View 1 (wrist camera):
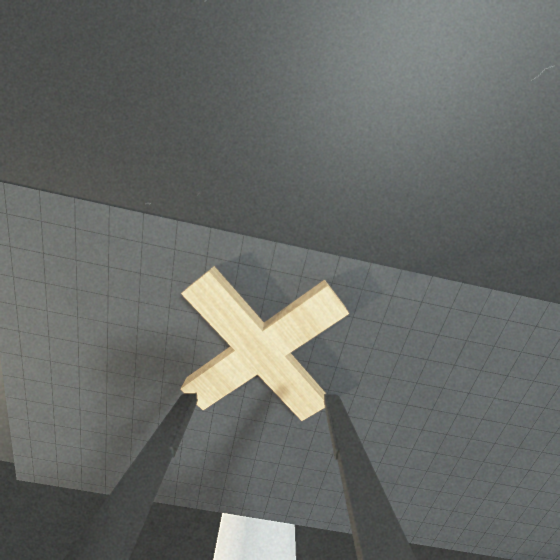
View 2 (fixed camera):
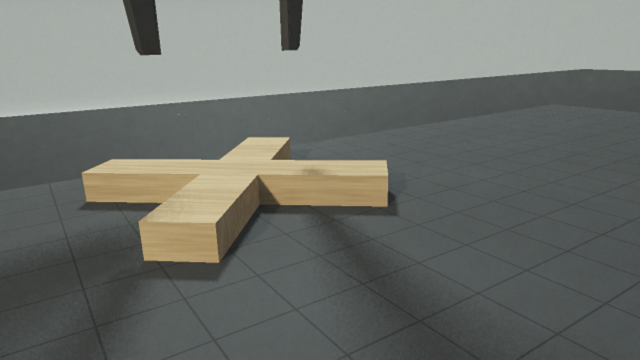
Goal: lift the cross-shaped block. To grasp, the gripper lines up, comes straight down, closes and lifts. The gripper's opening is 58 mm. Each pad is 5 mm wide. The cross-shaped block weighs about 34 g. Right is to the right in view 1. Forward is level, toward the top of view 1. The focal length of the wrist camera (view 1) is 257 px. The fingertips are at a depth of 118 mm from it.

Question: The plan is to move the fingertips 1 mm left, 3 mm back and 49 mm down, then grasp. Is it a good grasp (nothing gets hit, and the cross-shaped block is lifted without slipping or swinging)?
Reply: Yes
